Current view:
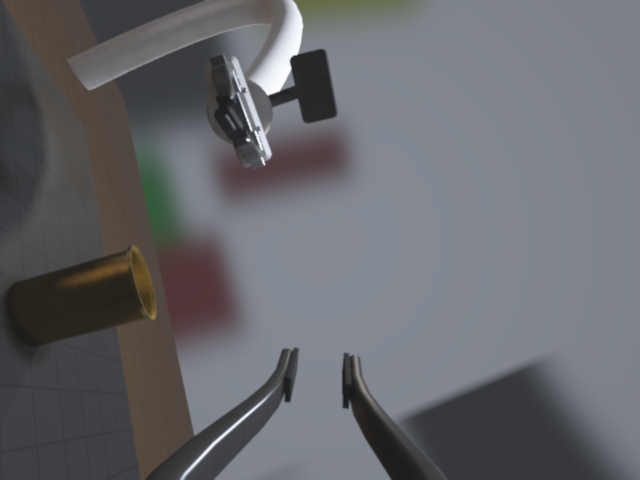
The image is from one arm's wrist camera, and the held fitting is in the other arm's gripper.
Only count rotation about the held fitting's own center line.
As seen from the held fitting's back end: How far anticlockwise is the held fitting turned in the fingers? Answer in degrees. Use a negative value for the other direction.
-12

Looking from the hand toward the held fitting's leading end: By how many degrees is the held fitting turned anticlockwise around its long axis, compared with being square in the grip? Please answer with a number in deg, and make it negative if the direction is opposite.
-12
